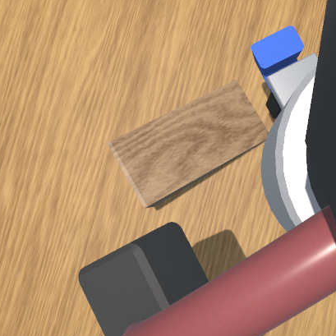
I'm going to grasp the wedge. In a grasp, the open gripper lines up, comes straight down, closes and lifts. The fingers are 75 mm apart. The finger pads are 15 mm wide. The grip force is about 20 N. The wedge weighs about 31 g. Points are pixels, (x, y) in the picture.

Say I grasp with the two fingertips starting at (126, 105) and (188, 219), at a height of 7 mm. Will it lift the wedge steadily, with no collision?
Yes.
